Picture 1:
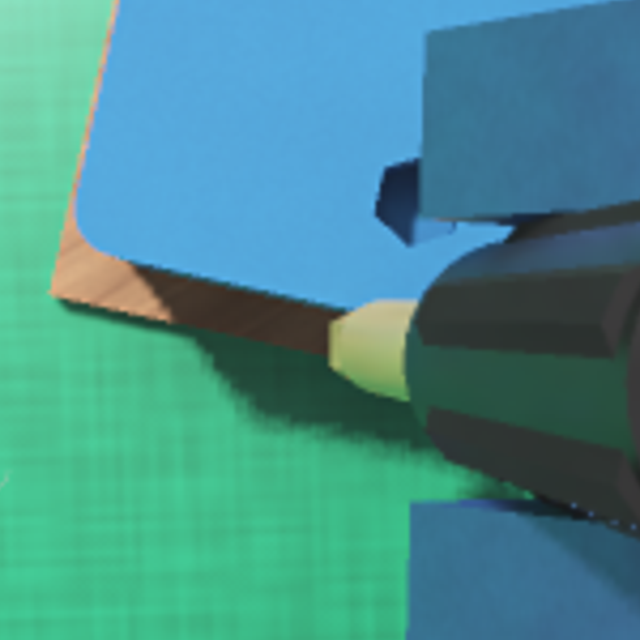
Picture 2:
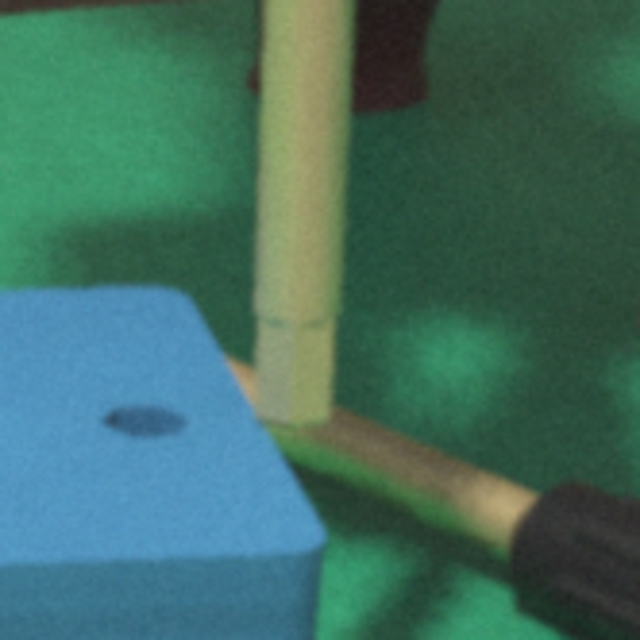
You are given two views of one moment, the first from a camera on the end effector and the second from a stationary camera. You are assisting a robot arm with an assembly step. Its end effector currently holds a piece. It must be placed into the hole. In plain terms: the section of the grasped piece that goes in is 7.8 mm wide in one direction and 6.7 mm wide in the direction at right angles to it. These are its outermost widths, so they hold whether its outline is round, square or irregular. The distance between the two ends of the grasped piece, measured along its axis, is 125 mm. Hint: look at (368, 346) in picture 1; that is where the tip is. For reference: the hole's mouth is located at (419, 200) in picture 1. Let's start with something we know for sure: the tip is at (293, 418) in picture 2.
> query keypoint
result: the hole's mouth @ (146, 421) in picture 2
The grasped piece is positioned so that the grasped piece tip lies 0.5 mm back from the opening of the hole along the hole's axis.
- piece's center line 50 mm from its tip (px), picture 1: (470, 355)
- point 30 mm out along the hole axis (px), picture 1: (432, 176)
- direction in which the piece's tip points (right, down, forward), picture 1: [-0.17, -0.02, 0.98]
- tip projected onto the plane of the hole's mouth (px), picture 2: (293, 423)
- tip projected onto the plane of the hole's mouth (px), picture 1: (367, 346)
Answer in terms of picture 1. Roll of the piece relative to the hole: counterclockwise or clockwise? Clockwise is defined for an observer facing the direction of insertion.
counterclockwise
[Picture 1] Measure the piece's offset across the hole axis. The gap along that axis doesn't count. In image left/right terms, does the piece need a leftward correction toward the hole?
No
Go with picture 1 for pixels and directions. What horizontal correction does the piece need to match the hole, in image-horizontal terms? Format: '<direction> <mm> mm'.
right 5 mm
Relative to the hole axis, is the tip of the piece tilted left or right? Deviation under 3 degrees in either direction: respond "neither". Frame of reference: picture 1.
left
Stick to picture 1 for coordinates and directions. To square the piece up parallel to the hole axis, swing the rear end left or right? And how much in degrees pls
left, 7 degrees
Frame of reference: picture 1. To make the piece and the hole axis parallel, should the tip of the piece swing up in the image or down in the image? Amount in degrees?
down, 1 degree
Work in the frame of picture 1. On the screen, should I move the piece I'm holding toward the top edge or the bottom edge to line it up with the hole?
top
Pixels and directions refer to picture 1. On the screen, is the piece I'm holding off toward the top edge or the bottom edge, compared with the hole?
bottom
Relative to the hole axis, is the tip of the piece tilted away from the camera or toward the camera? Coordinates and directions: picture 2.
toward
